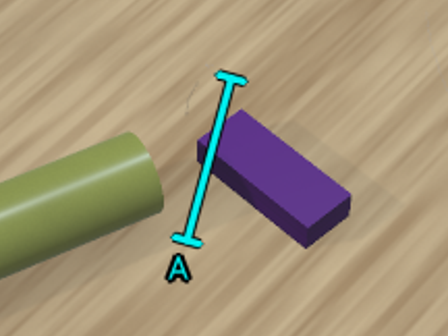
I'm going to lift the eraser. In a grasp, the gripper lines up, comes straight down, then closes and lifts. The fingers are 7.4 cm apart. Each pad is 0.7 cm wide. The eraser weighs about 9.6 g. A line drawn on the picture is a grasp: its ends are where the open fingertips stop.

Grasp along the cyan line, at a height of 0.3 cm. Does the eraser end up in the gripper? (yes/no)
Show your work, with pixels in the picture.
Open fingertips: (187, 240) and (231, 78)
Way in: clear.
The fingers overlap it by 0.8 cm from their tips.
They meet a corner or a slope.
That's too steep for friction to hold.
Answer: no
